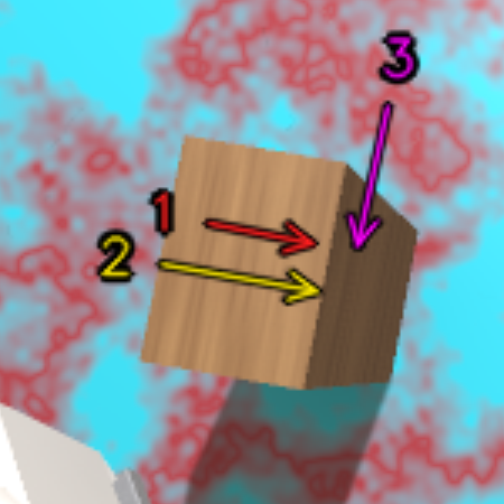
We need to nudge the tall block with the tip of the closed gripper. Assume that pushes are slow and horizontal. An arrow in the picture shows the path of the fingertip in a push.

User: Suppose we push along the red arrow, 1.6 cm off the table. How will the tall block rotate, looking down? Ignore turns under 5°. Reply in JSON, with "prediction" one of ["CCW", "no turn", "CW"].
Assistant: {"prediction": "CW"}
